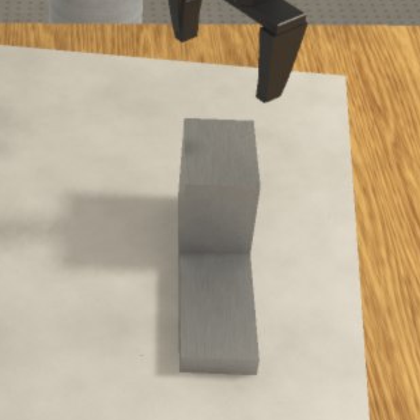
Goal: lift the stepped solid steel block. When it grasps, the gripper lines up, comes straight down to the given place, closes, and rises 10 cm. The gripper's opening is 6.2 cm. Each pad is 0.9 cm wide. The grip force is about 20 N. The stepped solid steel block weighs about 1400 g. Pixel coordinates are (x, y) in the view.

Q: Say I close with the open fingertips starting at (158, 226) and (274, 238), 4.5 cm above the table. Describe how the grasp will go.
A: The fingers miss it, and close on air.
